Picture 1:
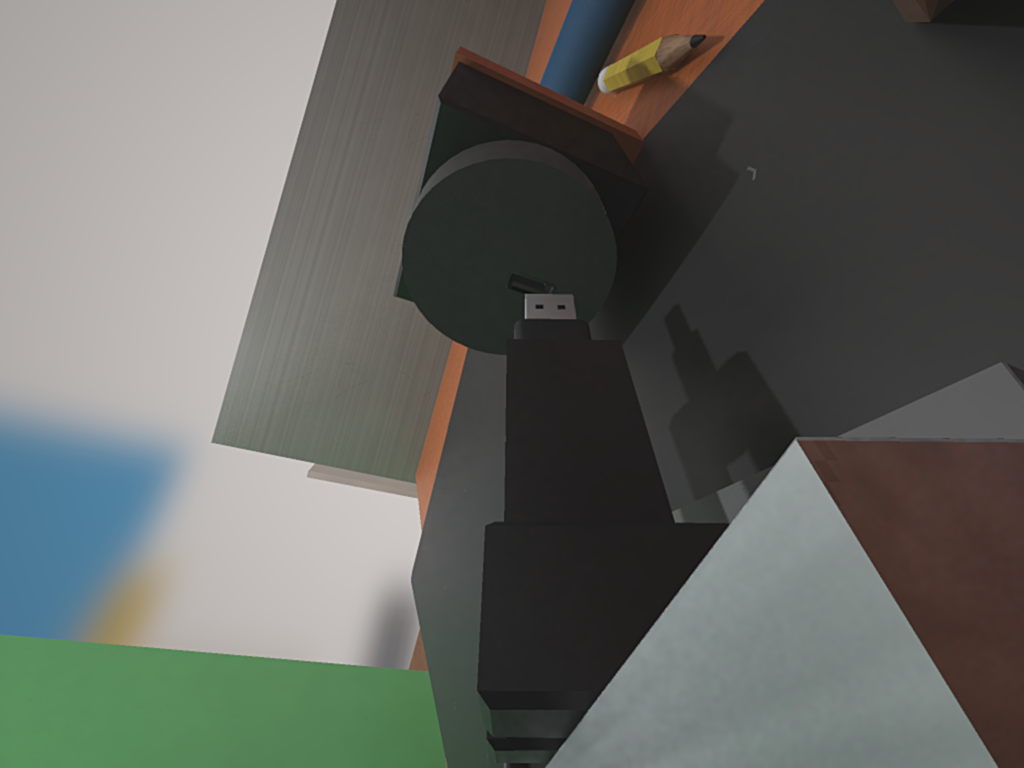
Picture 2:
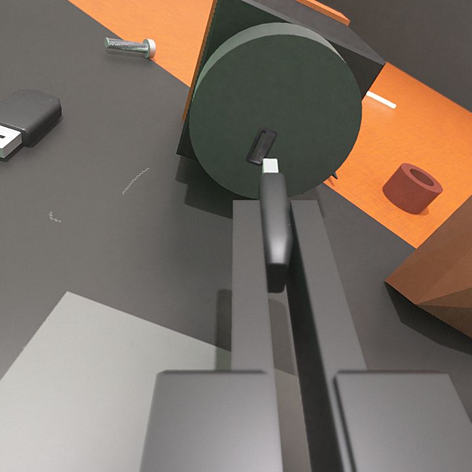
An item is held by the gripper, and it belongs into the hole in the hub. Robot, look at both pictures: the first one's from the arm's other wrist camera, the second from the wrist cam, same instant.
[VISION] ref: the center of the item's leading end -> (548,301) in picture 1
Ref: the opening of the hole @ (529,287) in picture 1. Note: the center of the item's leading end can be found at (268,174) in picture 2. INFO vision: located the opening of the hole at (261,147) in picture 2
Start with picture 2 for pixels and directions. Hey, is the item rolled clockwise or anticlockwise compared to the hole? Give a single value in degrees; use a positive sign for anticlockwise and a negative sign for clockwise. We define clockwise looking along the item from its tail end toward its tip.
+20
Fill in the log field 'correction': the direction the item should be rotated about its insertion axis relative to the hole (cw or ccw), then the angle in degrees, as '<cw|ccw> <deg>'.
cw 20
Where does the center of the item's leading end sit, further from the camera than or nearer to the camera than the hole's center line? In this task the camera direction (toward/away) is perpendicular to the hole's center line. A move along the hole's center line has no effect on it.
Further
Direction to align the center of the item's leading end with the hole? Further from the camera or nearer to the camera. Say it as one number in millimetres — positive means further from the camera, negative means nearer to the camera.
-5
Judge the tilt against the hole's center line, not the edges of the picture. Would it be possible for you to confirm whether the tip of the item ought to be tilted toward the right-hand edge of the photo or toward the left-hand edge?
It ought to be tilted toward the left-hand edge.
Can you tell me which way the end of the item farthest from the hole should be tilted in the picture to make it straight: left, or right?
Right
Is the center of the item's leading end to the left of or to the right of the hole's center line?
Right
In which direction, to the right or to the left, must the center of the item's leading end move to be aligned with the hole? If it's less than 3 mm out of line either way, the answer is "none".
none
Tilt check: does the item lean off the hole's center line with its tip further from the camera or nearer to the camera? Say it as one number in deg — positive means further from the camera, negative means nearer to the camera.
+1
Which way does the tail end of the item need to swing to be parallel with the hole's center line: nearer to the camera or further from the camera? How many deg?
Further, 1 deg
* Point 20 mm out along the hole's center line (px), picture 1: (532,331)
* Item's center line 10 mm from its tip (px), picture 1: (550,325)
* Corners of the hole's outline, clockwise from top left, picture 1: (512,272), (553,287), (546,301), (505,287)
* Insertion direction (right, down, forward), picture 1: [0.00, -0.69, 0.72]
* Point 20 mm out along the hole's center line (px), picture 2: (264,180)
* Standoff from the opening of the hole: 10 mm
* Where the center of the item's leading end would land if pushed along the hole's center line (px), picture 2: (266,158)
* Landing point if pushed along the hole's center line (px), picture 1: (546,280)
